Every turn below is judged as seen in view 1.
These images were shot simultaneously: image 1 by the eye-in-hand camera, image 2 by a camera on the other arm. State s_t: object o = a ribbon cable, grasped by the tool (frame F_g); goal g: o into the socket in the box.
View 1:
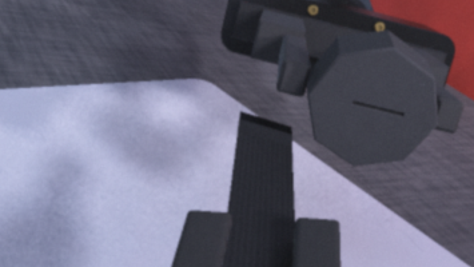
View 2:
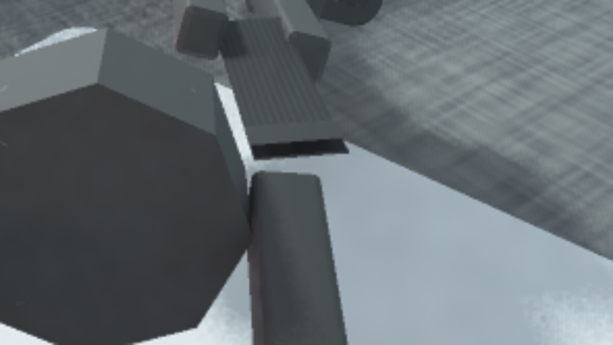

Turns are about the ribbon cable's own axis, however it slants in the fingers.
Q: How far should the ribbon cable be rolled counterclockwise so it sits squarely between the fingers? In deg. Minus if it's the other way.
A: 17.6
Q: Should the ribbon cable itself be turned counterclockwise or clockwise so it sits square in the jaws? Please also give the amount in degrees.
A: counterclockwise, 17.6 deg
